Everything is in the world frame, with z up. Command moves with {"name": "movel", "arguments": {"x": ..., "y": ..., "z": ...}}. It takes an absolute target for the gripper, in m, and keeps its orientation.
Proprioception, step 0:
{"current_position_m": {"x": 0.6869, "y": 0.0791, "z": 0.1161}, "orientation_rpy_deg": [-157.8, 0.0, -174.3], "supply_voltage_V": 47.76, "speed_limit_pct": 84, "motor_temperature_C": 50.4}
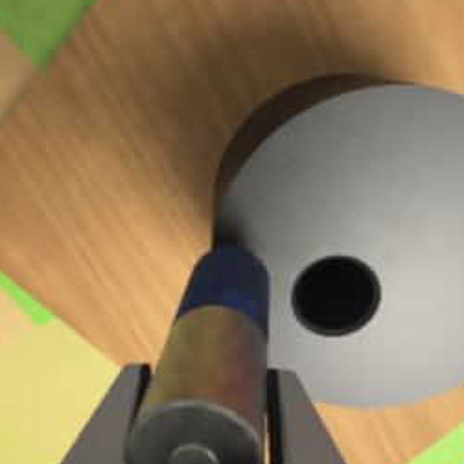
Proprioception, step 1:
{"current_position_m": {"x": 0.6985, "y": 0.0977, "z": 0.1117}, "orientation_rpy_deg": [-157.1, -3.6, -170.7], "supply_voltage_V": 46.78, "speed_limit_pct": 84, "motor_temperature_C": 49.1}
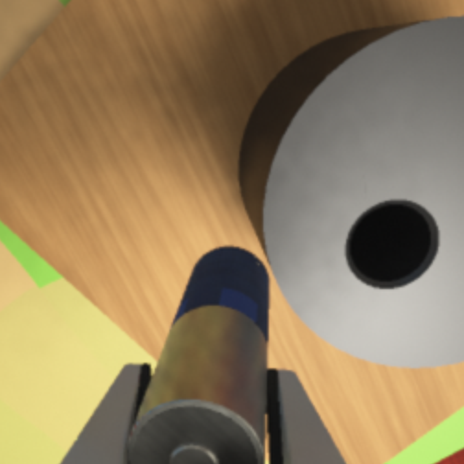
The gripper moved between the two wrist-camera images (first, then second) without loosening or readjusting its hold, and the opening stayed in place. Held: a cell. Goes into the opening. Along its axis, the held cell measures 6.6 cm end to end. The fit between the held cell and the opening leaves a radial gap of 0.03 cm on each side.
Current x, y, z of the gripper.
{"x": 0.6985, "y": 0.0977, "z": 0.1117}
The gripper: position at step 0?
{"x": 0.6869, "y": 0.0791, "z": 0.1161}
